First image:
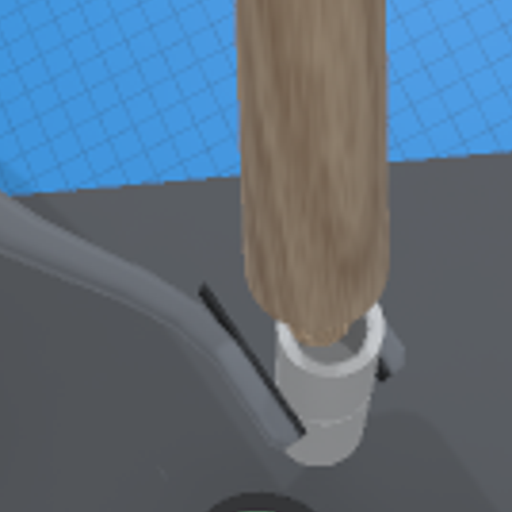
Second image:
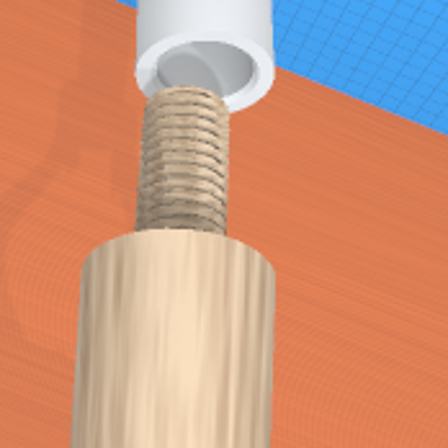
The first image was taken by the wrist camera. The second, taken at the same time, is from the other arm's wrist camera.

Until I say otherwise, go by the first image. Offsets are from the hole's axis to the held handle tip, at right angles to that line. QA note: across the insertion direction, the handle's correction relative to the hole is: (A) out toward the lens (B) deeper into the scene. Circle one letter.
B
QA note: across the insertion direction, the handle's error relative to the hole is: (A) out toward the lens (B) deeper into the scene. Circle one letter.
A
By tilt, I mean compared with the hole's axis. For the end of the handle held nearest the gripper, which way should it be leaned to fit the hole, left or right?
right
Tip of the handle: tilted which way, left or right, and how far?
3° to the right
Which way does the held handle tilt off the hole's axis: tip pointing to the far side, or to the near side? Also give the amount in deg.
0°
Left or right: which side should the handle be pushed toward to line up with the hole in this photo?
right
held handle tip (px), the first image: [318, 317]
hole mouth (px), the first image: [330, 325]
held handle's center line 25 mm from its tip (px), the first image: [316, 253]
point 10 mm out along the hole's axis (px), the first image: [333, 302]
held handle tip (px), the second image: [186, 110]
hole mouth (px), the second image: [205, 75]
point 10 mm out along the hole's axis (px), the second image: [205, 146]
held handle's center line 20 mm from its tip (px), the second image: [179, 262]
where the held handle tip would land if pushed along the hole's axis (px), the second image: [186, 71]
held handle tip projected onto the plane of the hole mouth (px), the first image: [316, 330]
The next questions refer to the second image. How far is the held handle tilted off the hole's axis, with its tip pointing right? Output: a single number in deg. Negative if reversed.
2
